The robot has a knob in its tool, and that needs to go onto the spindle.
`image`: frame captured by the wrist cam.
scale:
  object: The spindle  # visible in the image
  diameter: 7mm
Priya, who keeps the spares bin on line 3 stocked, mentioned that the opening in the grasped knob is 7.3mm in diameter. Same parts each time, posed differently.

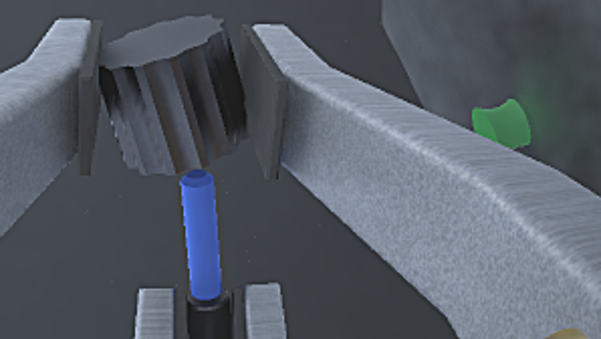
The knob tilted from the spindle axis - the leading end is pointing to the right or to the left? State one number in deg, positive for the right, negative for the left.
10

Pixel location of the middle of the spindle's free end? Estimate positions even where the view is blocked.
[196, 173]

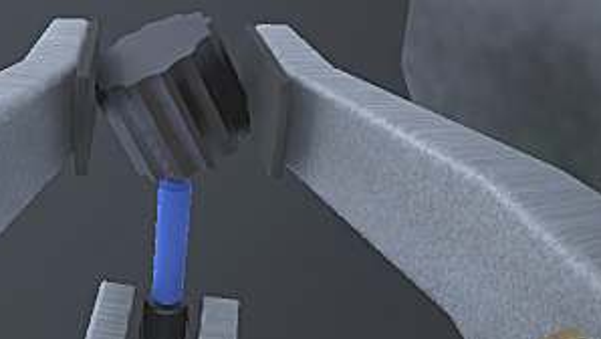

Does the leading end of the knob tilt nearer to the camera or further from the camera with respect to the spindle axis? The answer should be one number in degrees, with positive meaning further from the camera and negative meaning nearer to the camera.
9

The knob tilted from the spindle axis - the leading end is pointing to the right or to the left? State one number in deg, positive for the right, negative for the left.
27

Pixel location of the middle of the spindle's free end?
[175, 179]
